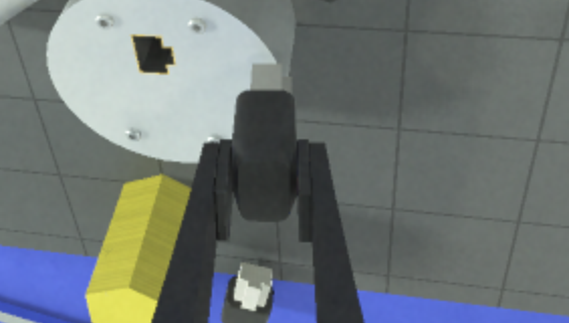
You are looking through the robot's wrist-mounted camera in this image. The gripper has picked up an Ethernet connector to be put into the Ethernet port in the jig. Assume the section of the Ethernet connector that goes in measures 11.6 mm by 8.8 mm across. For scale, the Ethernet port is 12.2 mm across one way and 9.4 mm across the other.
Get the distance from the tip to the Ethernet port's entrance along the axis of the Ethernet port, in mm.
6.9
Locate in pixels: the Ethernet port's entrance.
(150, 54)
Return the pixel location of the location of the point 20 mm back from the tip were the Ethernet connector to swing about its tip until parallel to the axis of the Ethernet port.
(254, 157)
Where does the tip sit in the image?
(267, 85)
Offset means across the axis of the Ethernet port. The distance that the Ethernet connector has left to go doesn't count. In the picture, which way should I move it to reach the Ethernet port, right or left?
left
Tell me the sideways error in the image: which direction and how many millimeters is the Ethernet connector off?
Right, 28.6 mm
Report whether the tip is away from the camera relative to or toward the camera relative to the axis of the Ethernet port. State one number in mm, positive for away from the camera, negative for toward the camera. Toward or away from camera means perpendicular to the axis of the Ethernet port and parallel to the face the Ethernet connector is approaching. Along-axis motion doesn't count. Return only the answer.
-8.4
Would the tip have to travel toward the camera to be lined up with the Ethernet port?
No
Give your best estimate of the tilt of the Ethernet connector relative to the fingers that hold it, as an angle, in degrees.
0.0
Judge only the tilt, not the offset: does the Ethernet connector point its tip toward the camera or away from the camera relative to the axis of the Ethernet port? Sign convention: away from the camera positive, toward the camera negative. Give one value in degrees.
+15.7
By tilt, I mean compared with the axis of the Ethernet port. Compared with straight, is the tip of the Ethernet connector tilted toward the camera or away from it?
The tip is tilted 15.7° away from the camera.
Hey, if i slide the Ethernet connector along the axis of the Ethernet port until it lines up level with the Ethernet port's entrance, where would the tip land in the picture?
(271, 64)
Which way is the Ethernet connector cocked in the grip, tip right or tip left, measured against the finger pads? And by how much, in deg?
0.0 deg
